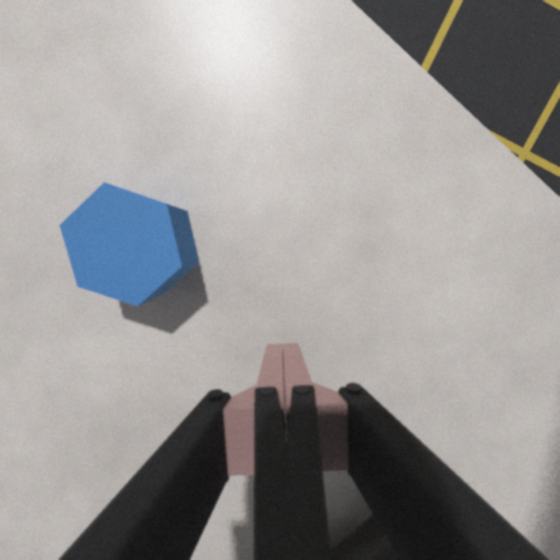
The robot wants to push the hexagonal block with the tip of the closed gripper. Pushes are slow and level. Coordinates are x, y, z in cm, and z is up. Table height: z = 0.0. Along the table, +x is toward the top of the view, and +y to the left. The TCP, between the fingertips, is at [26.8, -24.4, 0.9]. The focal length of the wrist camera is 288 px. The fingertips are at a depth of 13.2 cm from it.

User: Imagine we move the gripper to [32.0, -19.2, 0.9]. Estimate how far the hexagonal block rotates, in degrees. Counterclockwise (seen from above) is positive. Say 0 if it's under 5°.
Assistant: 24

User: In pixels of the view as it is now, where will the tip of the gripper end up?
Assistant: [165, 250]

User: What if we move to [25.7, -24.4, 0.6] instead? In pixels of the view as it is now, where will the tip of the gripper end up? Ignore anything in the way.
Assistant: [283, 384]

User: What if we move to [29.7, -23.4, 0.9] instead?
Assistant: [261, 303]

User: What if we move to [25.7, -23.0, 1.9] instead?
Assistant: [252, 400]

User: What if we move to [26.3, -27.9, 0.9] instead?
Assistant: [358, 375]
